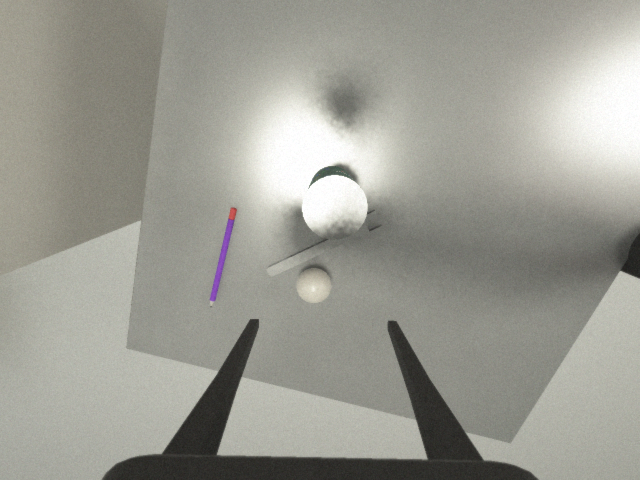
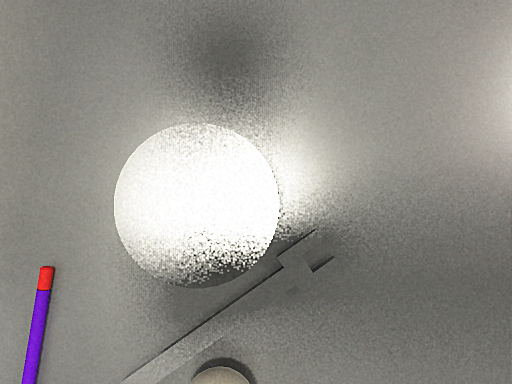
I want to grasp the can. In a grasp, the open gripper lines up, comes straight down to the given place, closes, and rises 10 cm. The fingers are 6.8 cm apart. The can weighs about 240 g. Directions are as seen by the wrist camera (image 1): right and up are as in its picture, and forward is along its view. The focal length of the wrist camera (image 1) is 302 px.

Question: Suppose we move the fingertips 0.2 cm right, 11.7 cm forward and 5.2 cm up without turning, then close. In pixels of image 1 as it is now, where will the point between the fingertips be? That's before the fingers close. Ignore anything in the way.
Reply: (324, 231)

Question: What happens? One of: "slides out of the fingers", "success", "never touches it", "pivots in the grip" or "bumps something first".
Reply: slides out of the fingers

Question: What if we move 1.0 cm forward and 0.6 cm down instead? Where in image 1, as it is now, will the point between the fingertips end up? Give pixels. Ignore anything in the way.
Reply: (322, 328)

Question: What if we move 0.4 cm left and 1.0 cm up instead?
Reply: (315, 305)

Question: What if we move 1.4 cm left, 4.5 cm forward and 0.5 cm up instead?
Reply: (301, 297)

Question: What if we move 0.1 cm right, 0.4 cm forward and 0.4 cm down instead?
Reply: (324, 328)
